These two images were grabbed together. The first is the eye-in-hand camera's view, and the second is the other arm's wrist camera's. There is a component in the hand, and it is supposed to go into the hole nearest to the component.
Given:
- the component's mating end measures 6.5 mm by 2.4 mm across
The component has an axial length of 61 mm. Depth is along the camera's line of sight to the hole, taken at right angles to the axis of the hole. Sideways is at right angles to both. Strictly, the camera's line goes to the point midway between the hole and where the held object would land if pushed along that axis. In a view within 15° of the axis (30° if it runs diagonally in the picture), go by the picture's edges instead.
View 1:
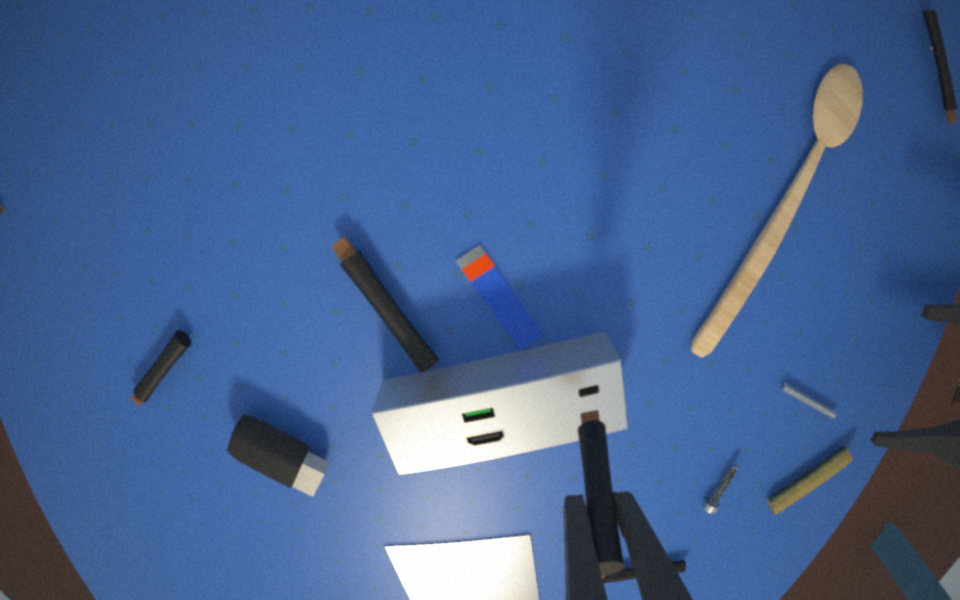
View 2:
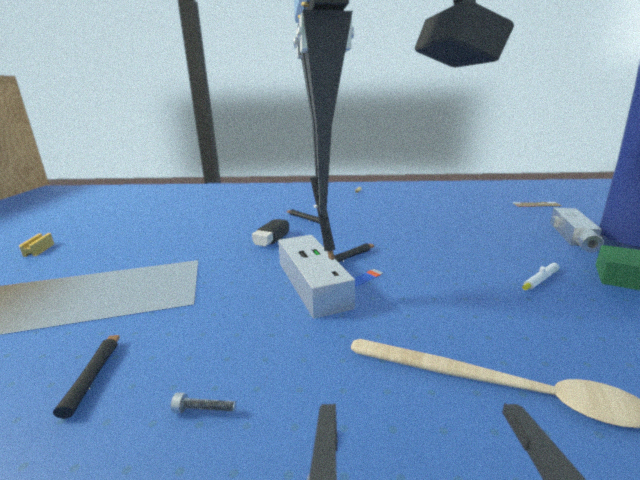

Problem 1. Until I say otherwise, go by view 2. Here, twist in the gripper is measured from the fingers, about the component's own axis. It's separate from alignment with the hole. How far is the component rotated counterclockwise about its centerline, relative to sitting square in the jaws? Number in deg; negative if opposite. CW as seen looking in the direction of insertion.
17
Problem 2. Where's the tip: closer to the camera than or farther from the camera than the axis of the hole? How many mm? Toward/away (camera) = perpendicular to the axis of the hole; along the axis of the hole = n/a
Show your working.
View 2: tip at (331, 258), hole at (335, 273)
View 1: tip at (589, 413), hole at (588, 391)
Let g be the gap along the axis, d the offset away from view 2's camera, and s the offset to the right in view 2
s ≈ -2.5 mm
In view 2 it looks 10.8 mm out along the axis: 0.89 g + 0.46 d = 10.8
In view 1 it looks -2.6 mm across the axis (right is positive): -0.84 d + 0.54 s = -2.6
Solving: g = 11.4 mm, d = 1.5 mm
=> farther, 1.5 mm
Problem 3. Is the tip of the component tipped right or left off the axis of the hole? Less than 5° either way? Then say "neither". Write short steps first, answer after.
Tip at (331, 258)
50 mm back along its center line: (318, 191)
If it were straight, that would be at (330, 191)
The difference has a component of 12.4 px left
At about 1.47 px/mm, that's 12.4 / 1.47 = 8.4 mm
Its tail end leans asin(8.4 / 50) = 10° that way, so its tip points right
=> right
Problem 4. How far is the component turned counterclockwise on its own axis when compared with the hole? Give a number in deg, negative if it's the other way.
3
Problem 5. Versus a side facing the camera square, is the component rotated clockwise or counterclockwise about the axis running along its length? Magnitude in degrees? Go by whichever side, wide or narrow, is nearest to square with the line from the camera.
Hard to tell from this view: somewhere between 1° clockwise and 52° counterclockwise. A closer look or another angle would help.
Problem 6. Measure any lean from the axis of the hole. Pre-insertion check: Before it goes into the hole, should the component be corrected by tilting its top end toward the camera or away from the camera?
Its top end should be tilted 4° toward the camera.
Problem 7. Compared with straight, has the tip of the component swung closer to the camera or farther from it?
closer
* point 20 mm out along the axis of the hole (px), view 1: (601, 422)
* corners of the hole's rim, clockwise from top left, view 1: (578, 389), (598, 385), (599, 392), (579, 397)
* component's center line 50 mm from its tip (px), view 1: (603, 536)
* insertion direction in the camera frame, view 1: [0.00, -0.35, 0.94]
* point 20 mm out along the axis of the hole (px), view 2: (335, 248)
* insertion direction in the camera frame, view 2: [0.02, 0.92, 0.38]
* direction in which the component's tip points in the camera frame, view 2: [0.19, 0.93, 0.30]
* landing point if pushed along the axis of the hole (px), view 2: (331, 272)
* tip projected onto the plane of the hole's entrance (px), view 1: (583, 396)
